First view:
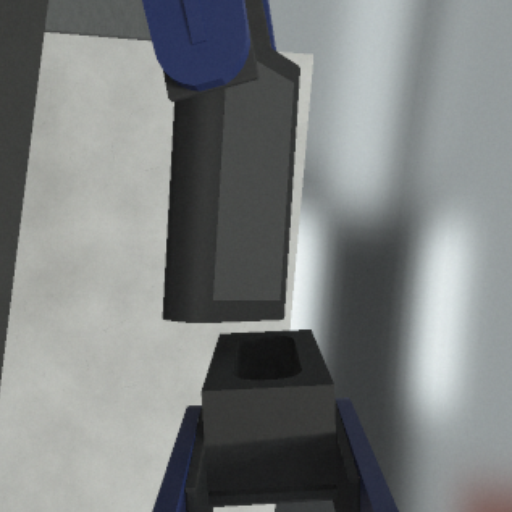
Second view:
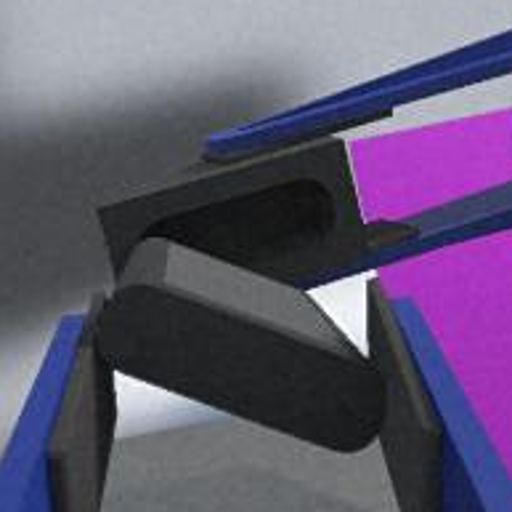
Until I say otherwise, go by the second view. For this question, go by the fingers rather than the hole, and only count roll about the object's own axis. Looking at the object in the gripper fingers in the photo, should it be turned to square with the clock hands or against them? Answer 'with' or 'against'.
against

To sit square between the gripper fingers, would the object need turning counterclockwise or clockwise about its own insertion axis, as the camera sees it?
Counterclockwise

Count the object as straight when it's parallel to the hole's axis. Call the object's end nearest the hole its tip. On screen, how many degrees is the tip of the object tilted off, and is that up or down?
4°, down

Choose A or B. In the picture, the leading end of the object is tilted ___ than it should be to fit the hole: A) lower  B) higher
A

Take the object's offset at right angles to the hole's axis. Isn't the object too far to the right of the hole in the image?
No

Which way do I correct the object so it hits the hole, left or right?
right

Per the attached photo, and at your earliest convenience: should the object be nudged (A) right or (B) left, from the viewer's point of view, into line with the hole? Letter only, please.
A

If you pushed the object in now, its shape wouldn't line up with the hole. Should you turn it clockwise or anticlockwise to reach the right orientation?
Turn it anticlockwise.

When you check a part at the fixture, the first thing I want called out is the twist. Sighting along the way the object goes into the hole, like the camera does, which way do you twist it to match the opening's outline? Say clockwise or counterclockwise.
counterclockwise

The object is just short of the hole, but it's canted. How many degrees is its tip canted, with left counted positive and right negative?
-8°

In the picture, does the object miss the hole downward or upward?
It misses downward in the picture.

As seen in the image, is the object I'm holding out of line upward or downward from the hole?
downward
